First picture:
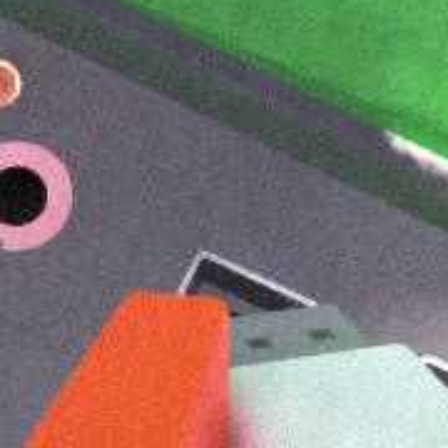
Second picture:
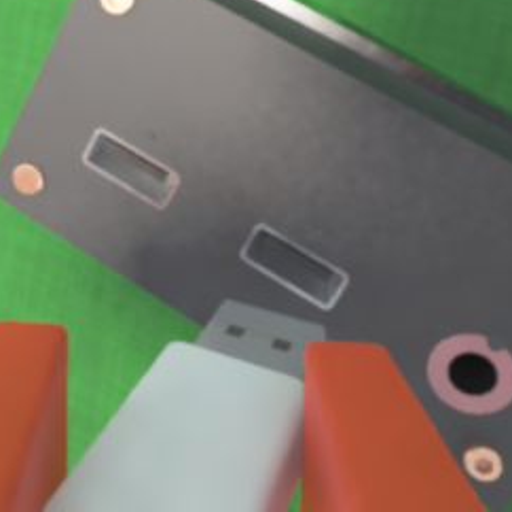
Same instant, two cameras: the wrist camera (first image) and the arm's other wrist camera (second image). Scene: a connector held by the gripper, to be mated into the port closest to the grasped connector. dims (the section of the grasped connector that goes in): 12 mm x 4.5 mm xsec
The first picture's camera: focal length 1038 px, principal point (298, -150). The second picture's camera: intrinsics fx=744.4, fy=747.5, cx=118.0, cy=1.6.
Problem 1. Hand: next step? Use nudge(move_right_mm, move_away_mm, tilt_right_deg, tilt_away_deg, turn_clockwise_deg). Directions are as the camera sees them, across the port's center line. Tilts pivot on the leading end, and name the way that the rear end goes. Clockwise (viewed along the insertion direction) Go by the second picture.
nudge(1.4, -2.6, 13, -5, 26)
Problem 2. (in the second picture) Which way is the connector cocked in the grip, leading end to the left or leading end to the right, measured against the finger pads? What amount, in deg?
23 degrees right
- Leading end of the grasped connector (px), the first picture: (270, 337)
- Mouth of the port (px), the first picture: (247, 303)
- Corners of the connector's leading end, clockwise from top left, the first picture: (203, 319), (336, 302), (336, 354), (202, 373)
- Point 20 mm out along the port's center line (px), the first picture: (255, 423)
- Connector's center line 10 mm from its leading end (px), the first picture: (307, 392)
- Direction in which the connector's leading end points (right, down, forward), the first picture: [-0.31, 0.02, 0.95]
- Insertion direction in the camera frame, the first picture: [-0.08, -0.03, 1.00]
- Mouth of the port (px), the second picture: (293, 266)
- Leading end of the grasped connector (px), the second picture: (273, 328)
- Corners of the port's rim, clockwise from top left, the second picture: (260, 226), (345, 277), (327, 306), (243, 255)
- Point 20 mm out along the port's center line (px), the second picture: (283, 353)
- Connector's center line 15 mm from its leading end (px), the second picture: (227, 409)
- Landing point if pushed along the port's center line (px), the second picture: (280, 282)
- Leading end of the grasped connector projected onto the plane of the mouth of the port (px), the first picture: (264, 278)
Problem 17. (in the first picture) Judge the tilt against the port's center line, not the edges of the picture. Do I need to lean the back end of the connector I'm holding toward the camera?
No.
